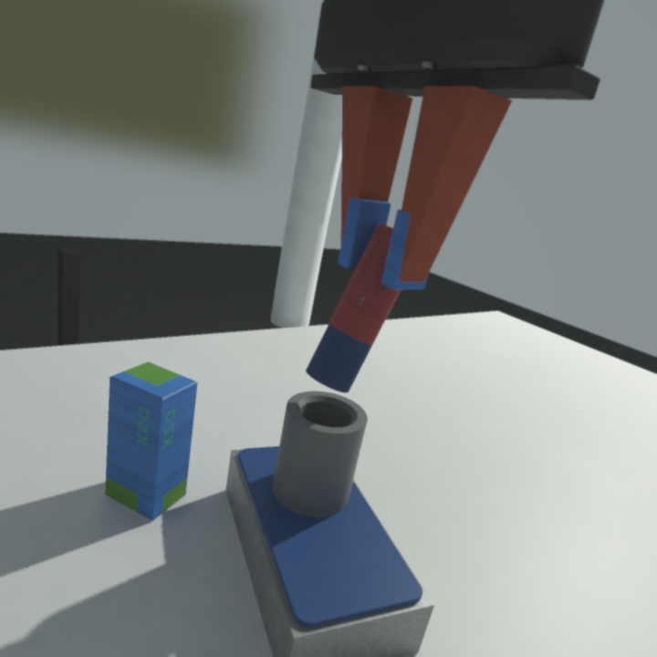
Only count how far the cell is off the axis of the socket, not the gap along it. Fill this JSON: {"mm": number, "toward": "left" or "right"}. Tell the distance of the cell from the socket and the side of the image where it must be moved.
{"mm": 3, "toward": "right"}
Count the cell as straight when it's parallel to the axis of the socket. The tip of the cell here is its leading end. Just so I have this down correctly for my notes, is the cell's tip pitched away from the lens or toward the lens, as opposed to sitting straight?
Toward
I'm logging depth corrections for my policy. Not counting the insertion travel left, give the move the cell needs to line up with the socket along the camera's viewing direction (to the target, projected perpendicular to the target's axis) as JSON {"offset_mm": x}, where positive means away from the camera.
{"offset_mm": -3}
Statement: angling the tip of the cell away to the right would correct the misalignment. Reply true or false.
true
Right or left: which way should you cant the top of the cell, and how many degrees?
Left, 15 degrees
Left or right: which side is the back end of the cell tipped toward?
Right
